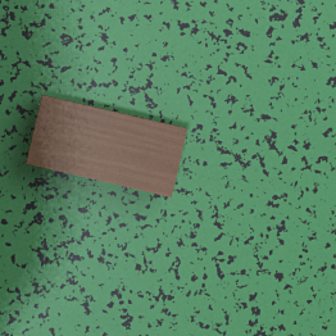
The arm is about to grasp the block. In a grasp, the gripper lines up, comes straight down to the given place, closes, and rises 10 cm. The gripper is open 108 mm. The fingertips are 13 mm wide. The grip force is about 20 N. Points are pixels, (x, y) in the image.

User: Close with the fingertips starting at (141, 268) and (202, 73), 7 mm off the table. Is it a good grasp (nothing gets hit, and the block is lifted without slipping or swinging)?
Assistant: Yes
